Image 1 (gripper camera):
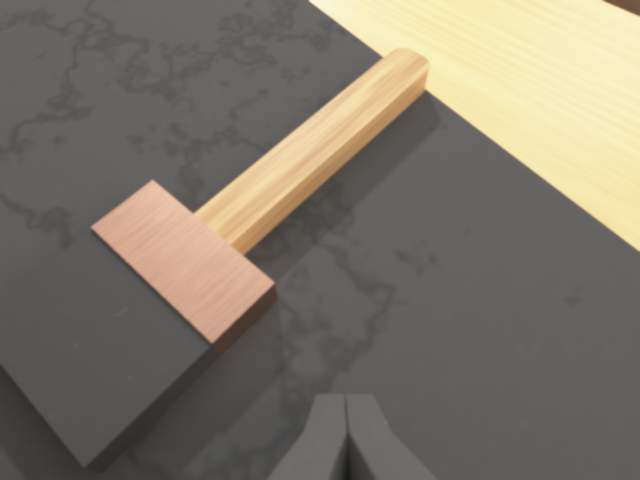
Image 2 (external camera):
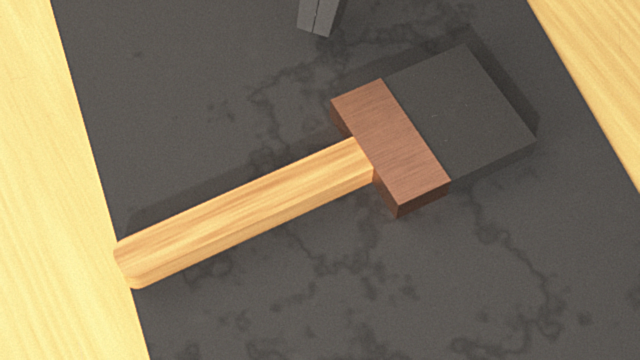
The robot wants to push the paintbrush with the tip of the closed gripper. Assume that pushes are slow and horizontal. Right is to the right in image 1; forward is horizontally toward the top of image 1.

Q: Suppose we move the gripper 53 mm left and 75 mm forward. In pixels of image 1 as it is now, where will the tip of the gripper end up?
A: (190, 211)

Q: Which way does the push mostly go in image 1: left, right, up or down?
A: up

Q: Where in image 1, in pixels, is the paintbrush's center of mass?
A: (209, 242)

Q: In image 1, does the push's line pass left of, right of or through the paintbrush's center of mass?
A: Through it

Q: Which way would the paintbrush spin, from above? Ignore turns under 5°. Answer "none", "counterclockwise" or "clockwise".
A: none
